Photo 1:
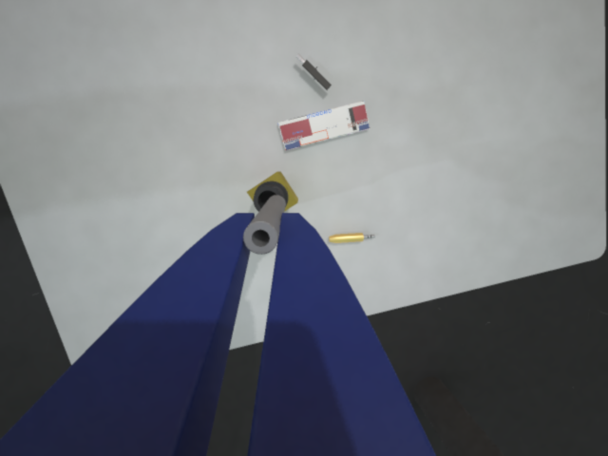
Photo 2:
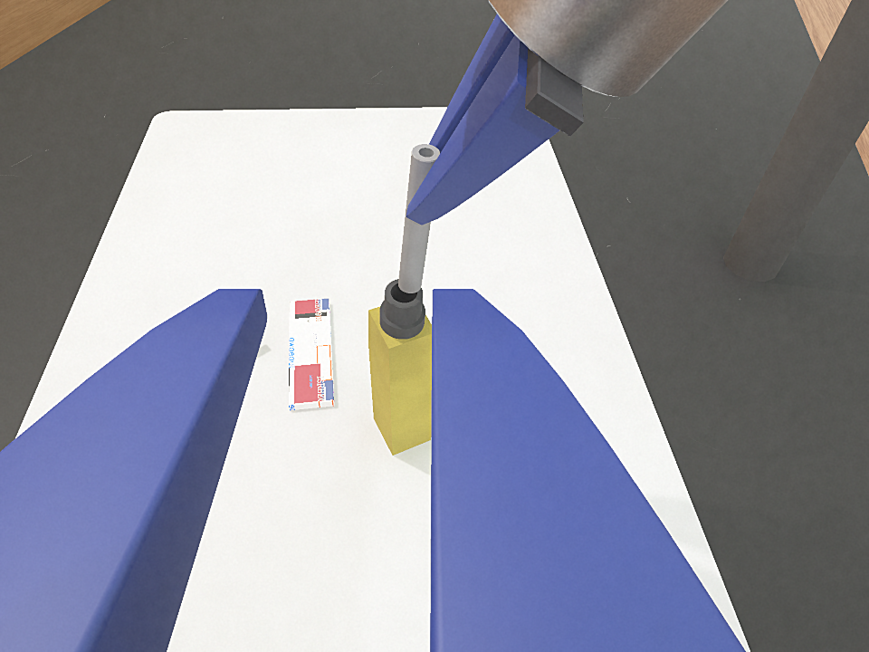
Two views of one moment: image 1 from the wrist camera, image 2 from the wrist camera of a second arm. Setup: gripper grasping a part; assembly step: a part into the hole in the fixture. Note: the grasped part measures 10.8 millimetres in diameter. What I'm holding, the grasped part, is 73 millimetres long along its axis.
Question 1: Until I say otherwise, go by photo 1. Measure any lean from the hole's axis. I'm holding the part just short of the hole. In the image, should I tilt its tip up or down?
Down
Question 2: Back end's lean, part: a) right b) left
a
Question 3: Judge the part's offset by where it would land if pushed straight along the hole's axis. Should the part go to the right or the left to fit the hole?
It should go to the left.
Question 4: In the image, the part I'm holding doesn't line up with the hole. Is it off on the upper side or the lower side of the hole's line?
lower
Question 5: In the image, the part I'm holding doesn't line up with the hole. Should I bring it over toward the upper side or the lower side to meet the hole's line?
upper
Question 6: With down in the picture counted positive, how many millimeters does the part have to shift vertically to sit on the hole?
-2 mm
